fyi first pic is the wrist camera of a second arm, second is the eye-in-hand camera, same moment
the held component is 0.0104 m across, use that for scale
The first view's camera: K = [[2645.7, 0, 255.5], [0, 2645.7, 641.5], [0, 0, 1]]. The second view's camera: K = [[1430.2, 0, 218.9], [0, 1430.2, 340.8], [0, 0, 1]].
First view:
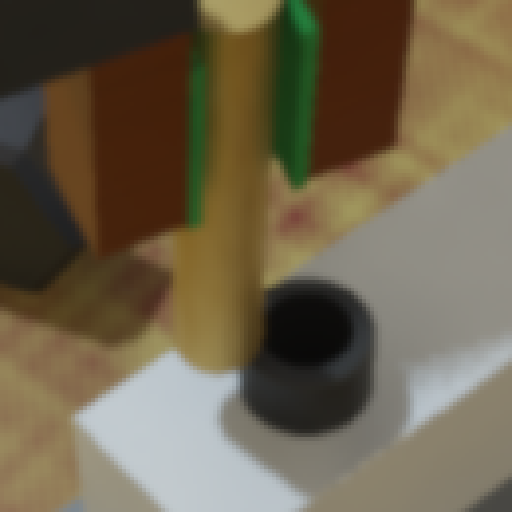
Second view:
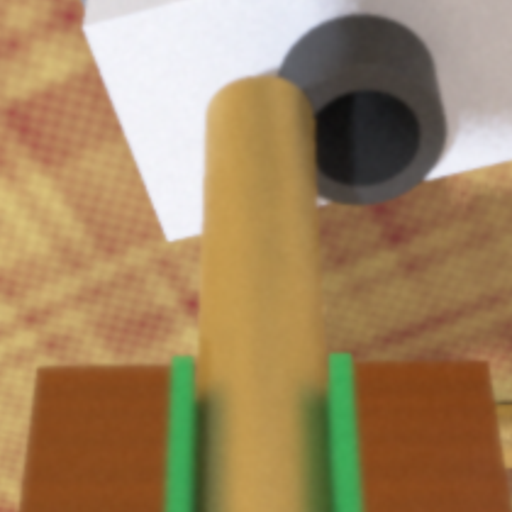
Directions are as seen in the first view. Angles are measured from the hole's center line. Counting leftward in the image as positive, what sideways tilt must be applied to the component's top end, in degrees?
2°

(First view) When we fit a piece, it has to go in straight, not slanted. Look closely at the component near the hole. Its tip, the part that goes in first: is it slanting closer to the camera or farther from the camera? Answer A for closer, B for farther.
B

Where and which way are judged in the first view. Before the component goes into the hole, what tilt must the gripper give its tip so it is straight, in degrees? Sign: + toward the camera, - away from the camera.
+6°

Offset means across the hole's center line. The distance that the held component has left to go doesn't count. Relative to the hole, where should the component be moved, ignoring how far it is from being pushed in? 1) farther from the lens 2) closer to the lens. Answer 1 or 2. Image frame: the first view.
1
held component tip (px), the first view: (216, 337)
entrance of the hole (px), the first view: (306, 330)
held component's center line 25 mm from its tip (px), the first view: (220, 219)
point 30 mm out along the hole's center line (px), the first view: (309, 162)
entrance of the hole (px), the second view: (363, 139)
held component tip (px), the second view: (258, 118)
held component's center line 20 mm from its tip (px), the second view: (260, 263)
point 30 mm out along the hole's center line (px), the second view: (390, 338)
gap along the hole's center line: 0.7 mm
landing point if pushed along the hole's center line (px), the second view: (258, 114)
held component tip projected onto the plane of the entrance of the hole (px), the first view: (216, 341)
